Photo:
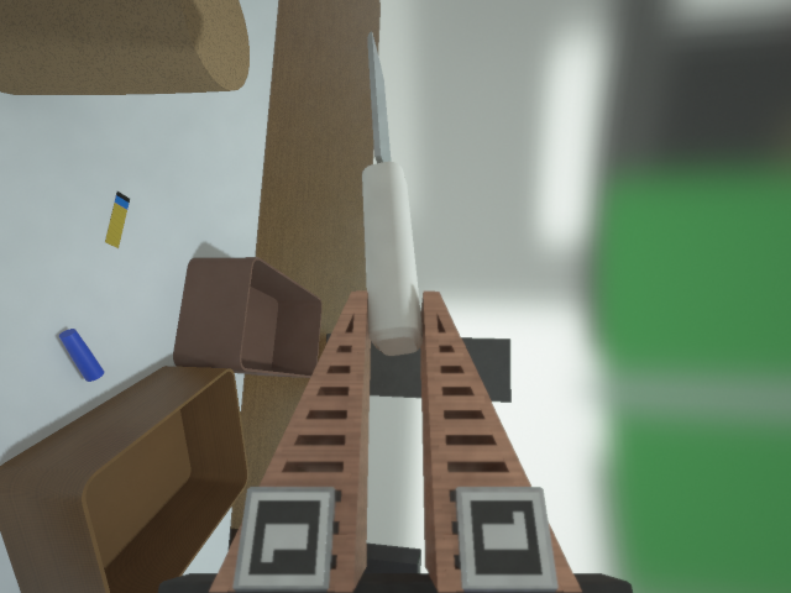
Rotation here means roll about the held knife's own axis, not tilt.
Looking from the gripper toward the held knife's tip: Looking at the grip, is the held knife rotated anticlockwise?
yes

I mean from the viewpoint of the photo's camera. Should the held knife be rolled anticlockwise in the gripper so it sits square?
no

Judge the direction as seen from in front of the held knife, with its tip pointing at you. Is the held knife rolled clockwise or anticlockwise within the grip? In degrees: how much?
12° clockwise
